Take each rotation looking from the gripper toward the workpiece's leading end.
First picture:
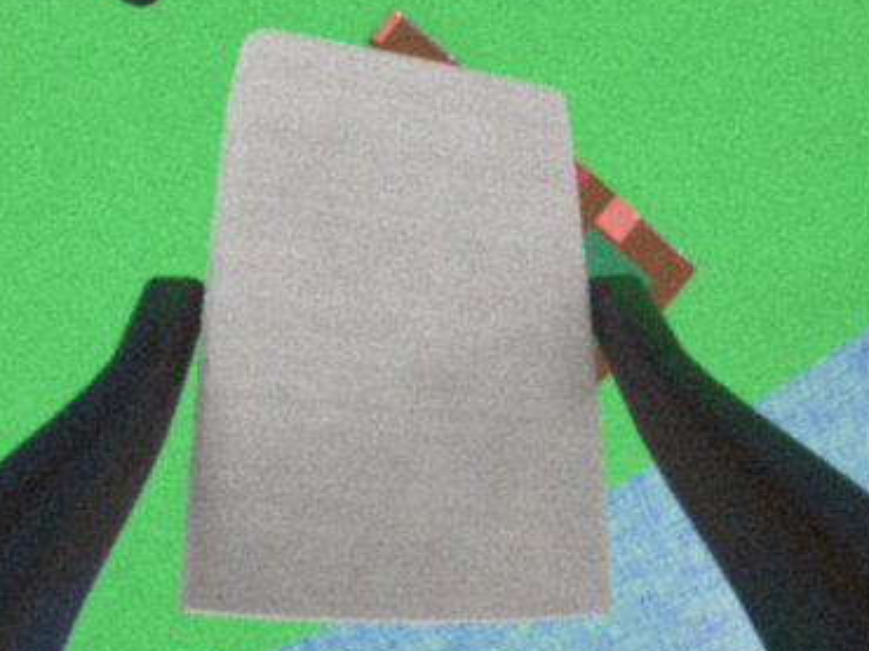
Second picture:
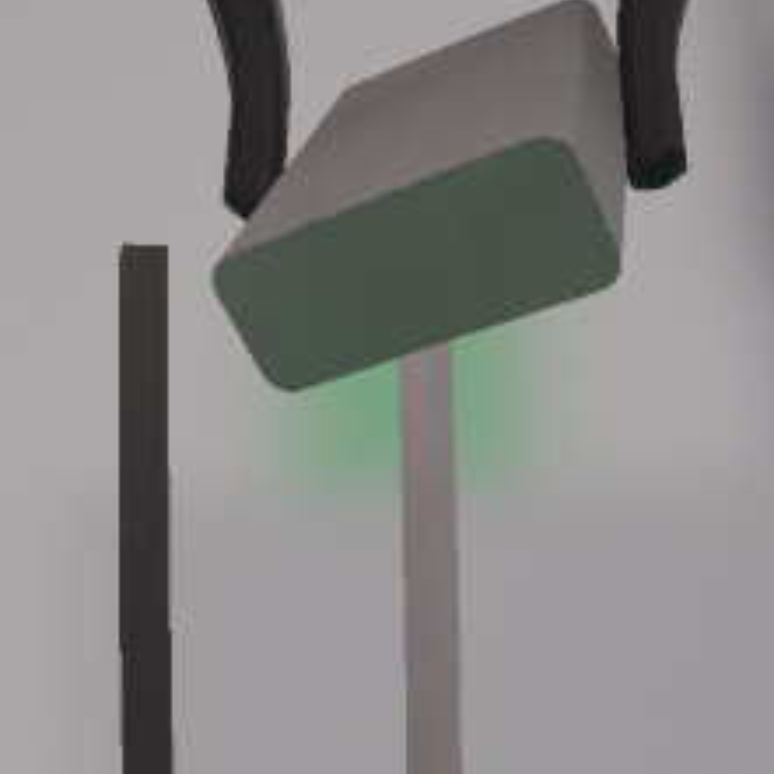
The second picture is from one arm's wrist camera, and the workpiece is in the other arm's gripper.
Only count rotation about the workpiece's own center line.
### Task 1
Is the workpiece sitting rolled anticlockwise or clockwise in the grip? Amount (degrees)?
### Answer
Clockwise, 16°
